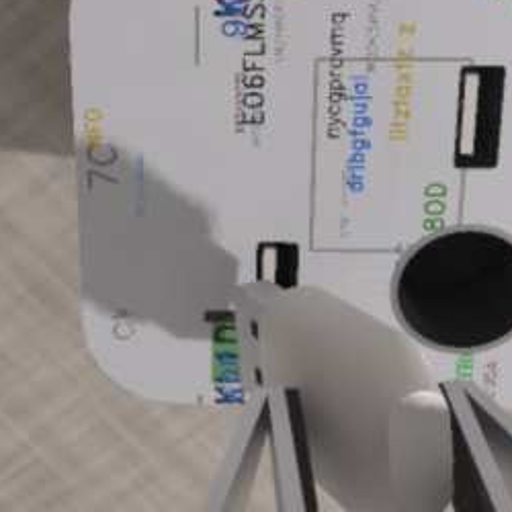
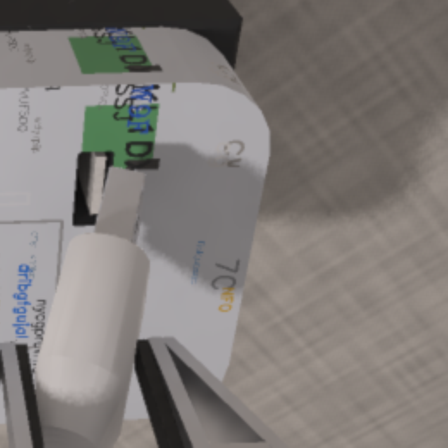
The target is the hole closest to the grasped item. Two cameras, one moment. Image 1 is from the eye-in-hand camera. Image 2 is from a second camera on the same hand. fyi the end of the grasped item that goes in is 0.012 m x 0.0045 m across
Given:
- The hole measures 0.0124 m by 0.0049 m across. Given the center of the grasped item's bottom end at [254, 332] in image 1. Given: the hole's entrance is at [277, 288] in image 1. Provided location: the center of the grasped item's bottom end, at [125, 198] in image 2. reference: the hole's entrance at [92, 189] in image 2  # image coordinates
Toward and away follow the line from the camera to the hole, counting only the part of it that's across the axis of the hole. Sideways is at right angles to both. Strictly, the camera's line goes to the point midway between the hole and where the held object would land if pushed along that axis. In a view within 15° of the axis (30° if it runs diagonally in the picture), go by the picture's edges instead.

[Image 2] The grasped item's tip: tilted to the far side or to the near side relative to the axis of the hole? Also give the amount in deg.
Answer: near side, 7.3°

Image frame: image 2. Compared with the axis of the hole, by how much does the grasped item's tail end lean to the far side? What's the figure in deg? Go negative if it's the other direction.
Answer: 7.3
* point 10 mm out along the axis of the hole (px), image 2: [109, 238]
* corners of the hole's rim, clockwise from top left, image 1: [256, 241], [299, 242], [296, 334], [255, 333]

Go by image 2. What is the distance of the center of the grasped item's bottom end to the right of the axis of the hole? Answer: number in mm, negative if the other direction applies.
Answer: 3.6
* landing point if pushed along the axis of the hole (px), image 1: [252, 306]
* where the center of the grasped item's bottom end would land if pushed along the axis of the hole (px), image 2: [115, 173]
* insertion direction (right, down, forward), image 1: [0.05, -0.32, 0.95]
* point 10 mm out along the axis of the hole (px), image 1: [282, 338]
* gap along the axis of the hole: 5.3 mm
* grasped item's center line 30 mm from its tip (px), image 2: [75, 414]
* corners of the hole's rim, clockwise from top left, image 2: [77, 152], [114, 150], [107, 225], [71, 226]

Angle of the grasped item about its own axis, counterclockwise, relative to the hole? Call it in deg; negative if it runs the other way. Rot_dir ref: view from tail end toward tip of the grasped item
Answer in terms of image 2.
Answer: 1.9
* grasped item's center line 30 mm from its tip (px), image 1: [393, 435]

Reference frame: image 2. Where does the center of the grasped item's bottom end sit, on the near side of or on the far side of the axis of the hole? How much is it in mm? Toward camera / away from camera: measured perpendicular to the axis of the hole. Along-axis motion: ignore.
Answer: near side, 1.3 mm

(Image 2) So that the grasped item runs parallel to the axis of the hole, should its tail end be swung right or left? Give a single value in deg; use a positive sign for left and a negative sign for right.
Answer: -25.8

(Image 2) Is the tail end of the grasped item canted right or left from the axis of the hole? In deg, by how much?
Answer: left, 25.8°

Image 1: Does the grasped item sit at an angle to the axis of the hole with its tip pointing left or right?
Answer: left
